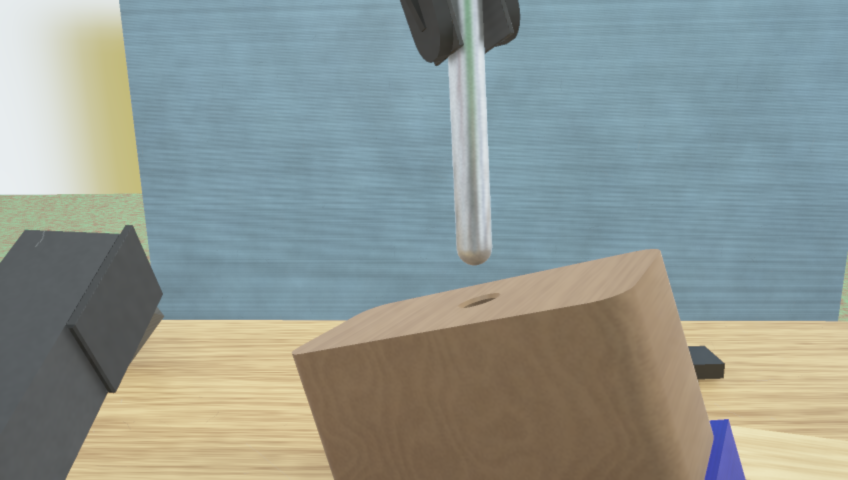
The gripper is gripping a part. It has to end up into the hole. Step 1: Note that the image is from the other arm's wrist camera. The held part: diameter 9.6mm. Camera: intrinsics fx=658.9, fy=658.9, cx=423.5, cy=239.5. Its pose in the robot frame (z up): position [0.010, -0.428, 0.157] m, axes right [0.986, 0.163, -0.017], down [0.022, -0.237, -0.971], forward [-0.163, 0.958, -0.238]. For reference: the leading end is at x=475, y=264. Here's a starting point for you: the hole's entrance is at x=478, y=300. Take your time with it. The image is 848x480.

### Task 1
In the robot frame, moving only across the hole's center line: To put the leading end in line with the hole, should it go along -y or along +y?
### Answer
+y
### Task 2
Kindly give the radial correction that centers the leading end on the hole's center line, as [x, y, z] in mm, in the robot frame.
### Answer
[-2.6, 5.9, -1.5]
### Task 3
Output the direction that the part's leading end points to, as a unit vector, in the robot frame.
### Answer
[0.06, -0.16, -0.98]
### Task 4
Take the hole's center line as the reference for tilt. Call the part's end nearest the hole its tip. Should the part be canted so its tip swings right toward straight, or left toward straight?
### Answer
Right
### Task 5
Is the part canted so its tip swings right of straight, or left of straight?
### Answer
Left
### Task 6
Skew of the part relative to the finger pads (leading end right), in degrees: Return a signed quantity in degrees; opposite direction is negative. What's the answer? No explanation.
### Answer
-13.9
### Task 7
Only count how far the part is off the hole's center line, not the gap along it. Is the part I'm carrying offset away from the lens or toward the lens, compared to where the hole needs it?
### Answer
It's offset toward the lens.
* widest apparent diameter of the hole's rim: 37 px
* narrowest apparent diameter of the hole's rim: 7 px
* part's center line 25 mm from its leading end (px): x=471, y=170
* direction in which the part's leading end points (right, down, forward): [0.05, 1.00, 0.07]
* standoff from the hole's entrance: 10.7 mm
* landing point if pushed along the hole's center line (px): x=486, y=302
